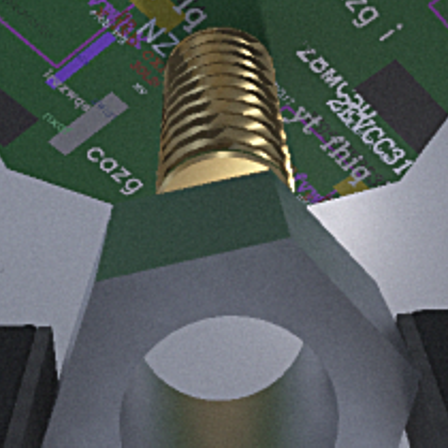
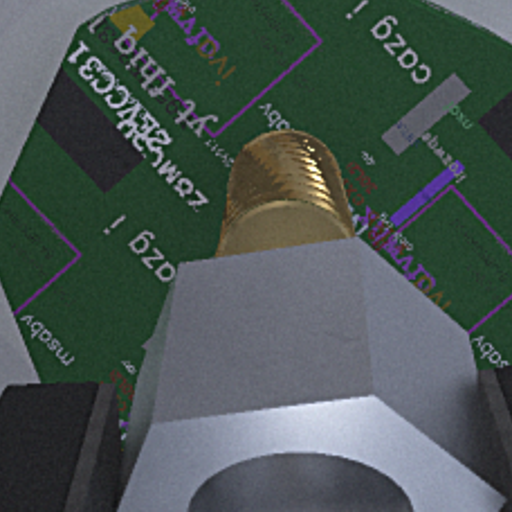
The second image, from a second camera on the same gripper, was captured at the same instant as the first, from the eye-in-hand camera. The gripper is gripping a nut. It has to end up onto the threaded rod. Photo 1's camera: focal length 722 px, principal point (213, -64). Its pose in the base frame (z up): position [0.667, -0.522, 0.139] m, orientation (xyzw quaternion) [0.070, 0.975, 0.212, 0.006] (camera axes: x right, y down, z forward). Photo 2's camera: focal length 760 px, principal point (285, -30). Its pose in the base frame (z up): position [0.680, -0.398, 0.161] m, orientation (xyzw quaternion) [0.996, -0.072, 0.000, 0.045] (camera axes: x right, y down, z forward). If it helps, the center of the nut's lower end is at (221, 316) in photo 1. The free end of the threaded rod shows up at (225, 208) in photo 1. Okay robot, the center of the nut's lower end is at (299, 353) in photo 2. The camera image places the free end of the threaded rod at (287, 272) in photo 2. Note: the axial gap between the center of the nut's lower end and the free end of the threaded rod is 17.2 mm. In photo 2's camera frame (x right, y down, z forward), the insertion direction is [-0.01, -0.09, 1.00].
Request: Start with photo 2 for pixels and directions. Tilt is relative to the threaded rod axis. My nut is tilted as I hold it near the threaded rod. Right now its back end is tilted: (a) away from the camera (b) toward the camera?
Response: a
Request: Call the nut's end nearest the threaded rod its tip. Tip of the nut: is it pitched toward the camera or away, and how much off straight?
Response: Toward, 21°
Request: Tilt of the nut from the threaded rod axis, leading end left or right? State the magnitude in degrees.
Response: right, 2 degrees
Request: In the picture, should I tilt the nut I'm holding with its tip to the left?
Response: Yes
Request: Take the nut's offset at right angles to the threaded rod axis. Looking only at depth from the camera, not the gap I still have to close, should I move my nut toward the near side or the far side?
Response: Toward the near side.
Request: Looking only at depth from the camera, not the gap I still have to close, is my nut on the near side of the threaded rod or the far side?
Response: It's on the far side.
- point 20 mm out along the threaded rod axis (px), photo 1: (231, 341)
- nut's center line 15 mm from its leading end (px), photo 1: (228, 407)
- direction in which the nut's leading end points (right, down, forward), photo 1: [-0.03, -0.06, 1.00]
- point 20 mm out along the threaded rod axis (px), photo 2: (289, 363)
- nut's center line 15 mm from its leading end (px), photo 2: (300, 498)
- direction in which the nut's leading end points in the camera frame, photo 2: [0.01, -0.44, 0.90]
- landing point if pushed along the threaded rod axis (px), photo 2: (295, 276)
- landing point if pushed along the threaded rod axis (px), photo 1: (217, 204)
